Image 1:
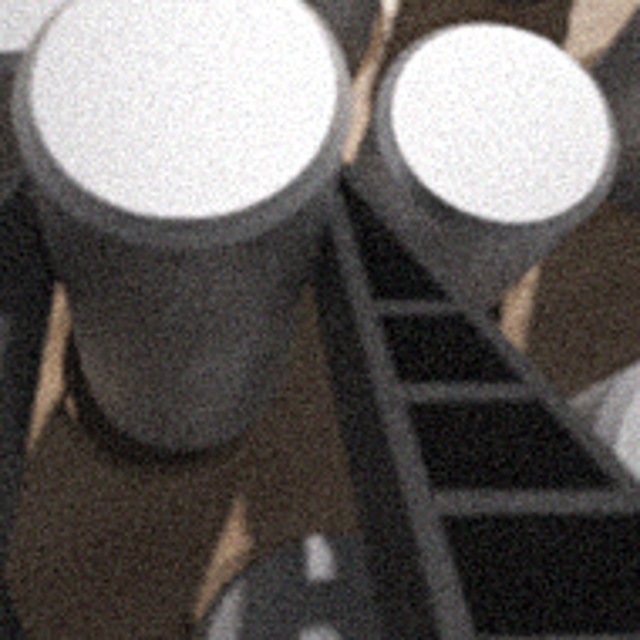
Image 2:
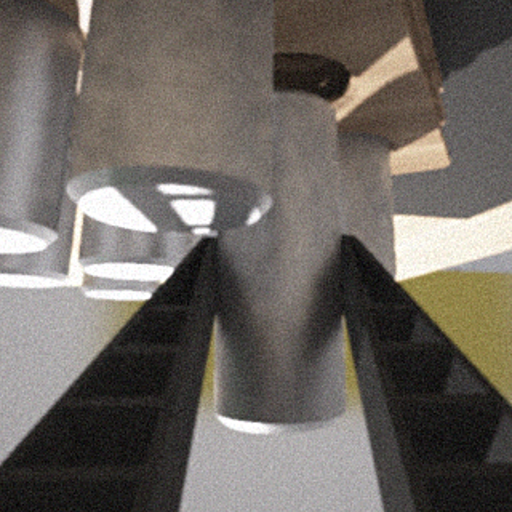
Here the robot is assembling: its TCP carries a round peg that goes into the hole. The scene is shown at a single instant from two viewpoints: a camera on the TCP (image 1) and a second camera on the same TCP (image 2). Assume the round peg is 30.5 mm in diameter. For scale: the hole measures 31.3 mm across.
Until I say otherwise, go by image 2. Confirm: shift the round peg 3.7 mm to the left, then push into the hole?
Not yet. That move goes the wrong way. Swing the round peg's tail end 4.9 deg nearer to the camera, pivoting on its tip. Move the round peg 3.7 mm to the right. Then slide it straight in.
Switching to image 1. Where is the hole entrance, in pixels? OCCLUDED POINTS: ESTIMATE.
(160, 359)
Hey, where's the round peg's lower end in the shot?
(184, 348)
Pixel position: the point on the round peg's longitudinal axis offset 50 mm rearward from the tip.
(183, 205)
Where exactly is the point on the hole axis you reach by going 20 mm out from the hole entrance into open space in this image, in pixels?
(158, 327)
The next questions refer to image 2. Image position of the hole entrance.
(292, 91)
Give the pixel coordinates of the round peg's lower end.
(277, 110)
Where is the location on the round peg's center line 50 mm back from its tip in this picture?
(279, 305)
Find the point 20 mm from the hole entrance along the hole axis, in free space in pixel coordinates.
(292, 162)
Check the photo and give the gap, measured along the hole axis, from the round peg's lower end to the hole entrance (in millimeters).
5.3 mm
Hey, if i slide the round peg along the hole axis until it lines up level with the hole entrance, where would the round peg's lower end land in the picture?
(277, 91)
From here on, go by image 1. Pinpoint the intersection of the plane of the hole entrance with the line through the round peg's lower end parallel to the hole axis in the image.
(184, 356)
